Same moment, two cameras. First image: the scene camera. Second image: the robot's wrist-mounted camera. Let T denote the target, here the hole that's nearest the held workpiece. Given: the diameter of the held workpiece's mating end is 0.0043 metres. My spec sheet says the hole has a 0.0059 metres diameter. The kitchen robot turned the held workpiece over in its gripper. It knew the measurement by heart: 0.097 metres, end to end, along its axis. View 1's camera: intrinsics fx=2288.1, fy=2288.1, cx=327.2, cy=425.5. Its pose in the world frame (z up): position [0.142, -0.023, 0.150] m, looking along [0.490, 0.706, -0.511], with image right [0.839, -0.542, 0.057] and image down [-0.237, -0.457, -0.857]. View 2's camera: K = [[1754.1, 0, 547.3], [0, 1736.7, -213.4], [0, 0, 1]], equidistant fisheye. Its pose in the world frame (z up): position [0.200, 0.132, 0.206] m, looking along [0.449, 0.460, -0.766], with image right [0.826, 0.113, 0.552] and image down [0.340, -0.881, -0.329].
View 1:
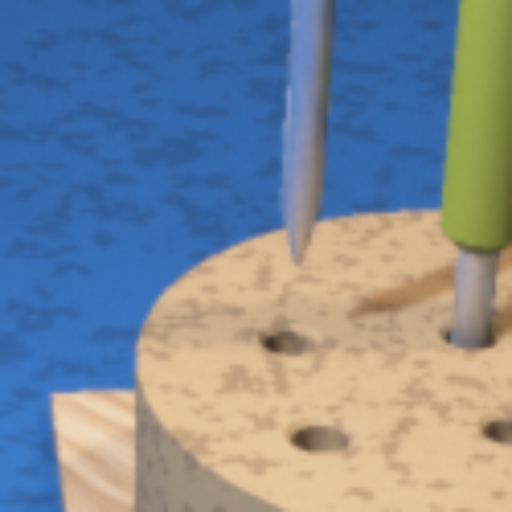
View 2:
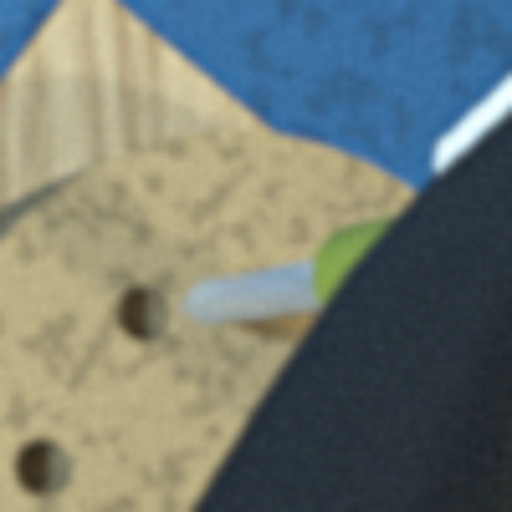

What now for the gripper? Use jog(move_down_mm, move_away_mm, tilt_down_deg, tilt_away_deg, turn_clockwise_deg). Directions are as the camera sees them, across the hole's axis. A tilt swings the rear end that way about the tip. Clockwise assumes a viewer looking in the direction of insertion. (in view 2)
jog(0.0, -0.5, 0, 0, 0)
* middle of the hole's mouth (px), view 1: [290, 339]
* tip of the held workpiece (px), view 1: [297, 264]
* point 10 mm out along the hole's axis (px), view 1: [295, 256]
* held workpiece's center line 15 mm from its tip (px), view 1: [305, 134]
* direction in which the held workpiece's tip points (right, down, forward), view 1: [-0.07, 0.86, 0.51]
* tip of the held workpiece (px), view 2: [183, 307]
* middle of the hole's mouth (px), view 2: [147, 313]
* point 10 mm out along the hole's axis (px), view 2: [182, 307]
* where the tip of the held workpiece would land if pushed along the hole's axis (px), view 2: [151, 312]
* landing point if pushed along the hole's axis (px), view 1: [293, 337]
